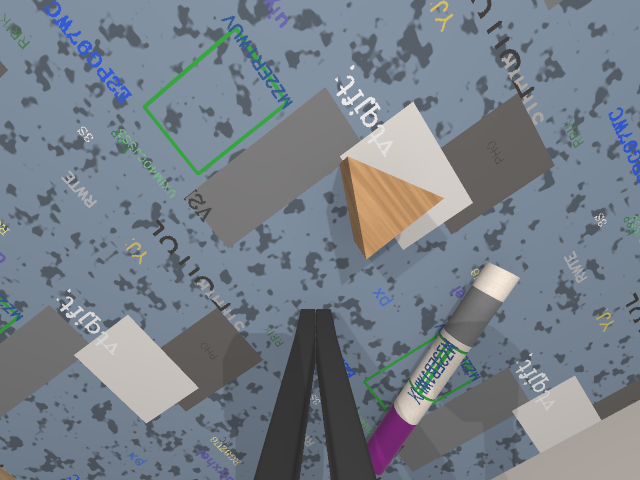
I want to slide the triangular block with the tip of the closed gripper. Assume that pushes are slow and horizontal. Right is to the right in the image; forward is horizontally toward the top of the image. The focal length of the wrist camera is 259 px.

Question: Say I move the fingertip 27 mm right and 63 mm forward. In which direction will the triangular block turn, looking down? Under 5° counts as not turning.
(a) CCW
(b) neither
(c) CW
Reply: a
